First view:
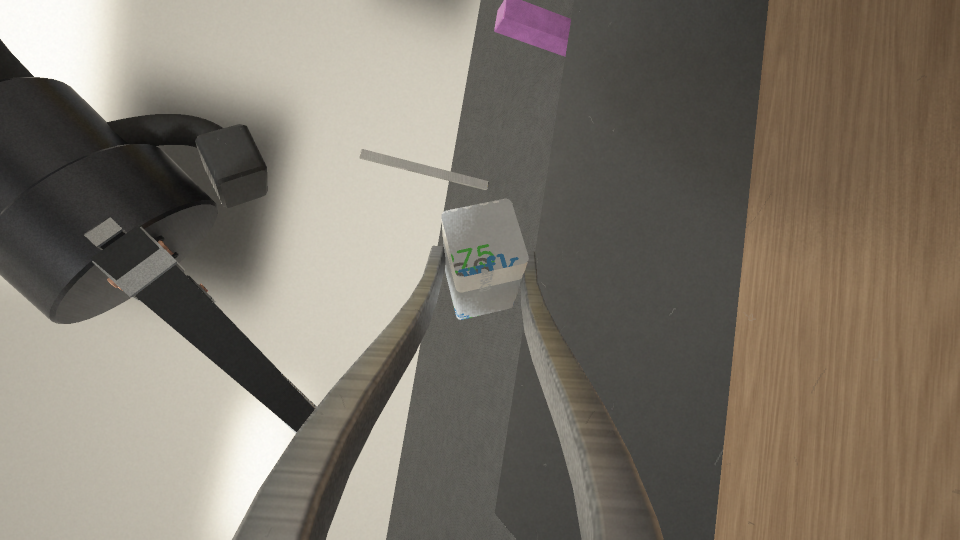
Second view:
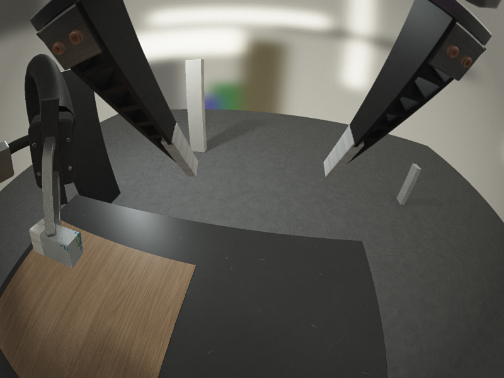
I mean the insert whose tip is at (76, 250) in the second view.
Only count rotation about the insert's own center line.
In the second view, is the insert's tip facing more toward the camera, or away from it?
toward
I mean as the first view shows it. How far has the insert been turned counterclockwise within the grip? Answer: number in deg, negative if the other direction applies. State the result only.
17.8
